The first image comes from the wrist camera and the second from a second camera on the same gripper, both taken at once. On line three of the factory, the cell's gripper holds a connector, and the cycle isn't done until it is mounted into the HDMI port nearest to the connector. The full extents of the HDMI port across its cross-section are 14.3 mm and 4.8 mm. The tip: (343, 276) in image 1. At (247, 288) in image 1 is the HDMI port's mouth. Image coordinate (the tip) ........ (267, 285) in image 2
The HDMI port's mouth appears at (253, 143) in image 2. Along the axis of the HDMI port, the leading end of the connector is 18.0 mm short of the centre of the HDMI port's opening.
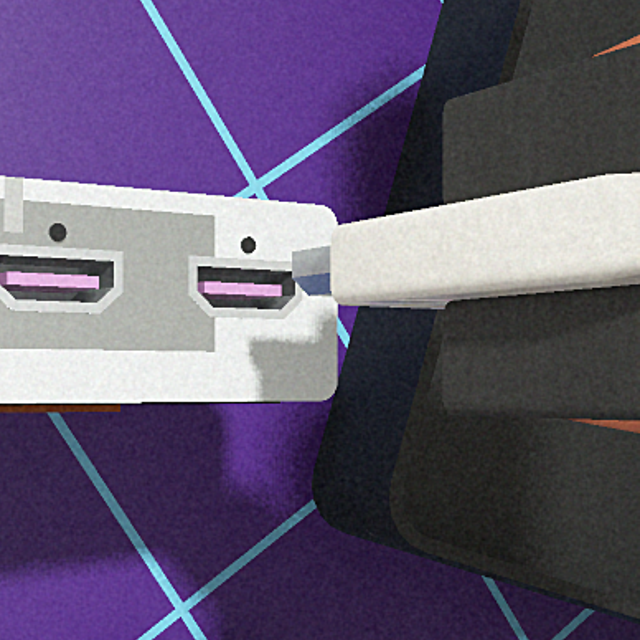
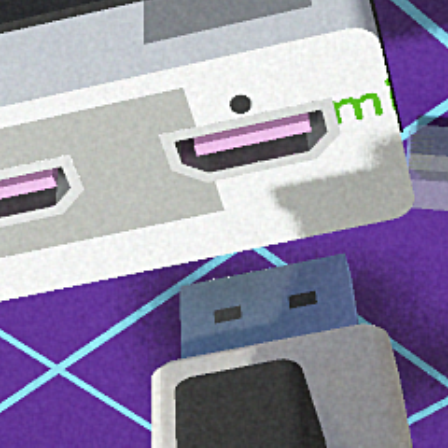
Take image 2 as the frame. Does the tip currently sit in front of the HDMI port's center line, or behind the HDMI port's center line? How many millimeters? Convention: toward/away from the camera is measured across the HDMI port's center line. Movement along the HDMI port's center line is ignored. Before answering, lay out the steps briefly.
Image 2: tip at (267, 285), HDMI port at (253, 143)
Image 1: tip at (343, 276), HDMI port at (247, 288)
Let g be the gap along the axis, d the offset away from image 2's camera, and s the offset to the right in image 2
s ≈ 0.0 mm
In image 2 it looks 11.9 mm out along the axis: 0.66 g + 0.75 d = 11.9
In image 1 it looks 0.0 mm across the axis (down is positive): 0.96 d + 0.29 s = 0.0
Solving: g = 18.0 mm, d = 0.0 mm
Answer: 0.0 mm
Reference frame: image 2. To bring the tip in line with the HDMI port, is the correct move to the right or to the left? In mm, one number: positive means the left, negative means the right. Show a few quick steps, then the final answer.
Tip at (267, 285), HDMI port at (253, 143)
Gap along the axis ≈ 18.0 mm
Pushed straight in, it lands at (253, 144)
Its miss has a component of 0.1 px to the left
Scale that way ≈ 10.54 px/mm
Offset = 0.1 / 10.54 = 0.0 mm
Answer: 0.0
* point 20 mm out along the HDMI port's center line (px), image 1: (356, 274)
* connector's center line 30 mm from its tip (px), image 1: (572, 247)
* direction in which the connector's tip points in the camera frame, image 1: [-0.46, 0.00, 0.89]
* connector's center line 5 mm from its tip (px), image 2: (271, 332)
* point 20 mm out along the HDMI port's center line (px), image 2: (269, 303)
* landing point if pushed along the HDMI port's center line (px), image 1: (247, 288)
